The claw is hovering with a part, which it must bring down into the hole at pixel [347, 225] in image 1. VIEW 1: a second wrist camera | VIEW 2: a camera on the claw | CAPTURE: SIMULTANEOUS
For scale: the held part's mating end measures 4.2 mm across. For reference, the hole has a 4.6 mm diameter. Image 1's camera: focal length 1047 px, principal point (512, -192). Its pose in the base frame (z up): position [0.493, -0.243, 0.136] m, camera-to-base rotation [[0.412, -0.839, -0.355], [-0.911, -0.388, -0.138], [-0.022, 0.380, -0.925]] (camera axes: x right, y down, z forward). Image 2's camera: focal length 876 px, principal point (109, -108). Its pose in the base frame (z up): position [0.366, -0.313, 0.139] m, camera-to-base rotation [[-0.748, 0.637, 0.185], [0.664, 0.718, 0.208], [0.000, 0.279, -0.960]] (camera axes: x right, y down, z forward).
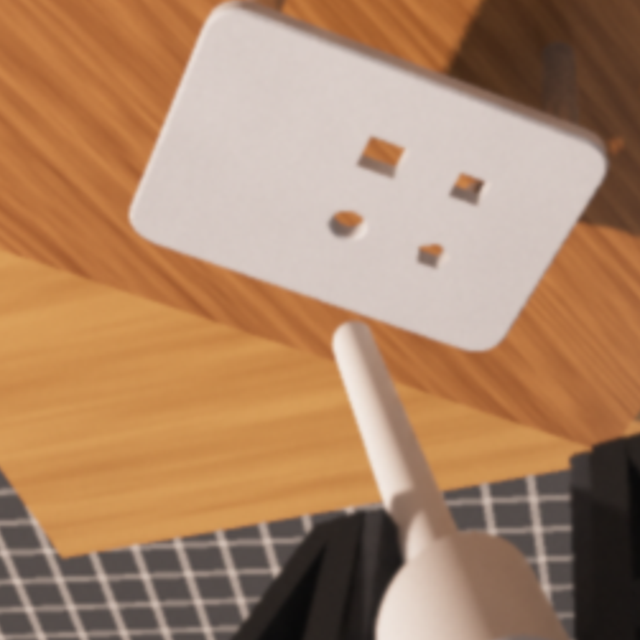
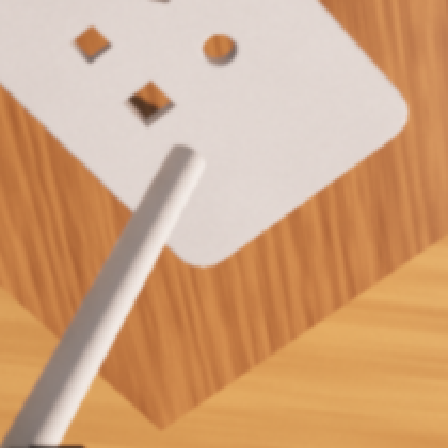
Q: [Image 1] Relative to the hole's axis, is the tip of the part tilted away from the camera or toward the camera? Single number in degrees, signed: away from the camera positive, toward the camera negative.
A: 32

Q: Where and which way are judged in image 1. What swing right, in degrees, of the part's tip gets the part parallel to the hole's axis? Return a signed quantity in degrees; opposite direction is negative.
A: 11

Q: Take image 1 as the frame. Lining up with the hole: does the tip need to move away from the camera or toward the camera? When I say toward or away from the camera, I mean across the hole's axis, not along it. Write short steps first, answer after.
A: Image 1: tip at (352, 341), hole at (347, 225)
Image 2: tip at (187, 157), hole at (218, 50)
Let g be the gap along the axis, d the offset away from image 1's camera, and s the offset to the right in image 1
s ≈ 3.4 mm
In image 1 it looks 11.4 mm out along the axis: 0.71 g + 0.71 d - 0.01 s = 11.4
In image 2 it looks 10.6 mm out along the axis: 0.46 g - 0.55 d - 0.7 s = 10.6
Solving: g = 21.6 mm, d = -5.5 mm
Answer: away
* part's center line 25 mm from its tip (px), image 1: (393, 446)
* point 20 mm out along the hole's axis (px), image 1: (317, 358)
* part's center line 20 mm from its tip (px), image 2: (101, 312)
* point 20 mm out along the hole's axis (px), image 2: (240, 130)
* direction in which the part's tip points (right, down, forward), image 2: [0.47, -0.53, 0.71]
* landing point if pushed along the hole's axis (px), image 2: (173, 66)
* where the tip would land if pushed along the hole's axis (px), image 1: (380, 197)

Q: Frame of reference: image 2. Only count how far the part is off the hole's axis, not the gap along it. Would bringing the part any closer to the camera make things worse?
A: No

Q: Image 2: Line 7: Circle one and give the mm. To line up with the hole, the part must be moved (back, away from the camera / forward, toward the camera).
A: Forward, toward the camera, 1.2 mm
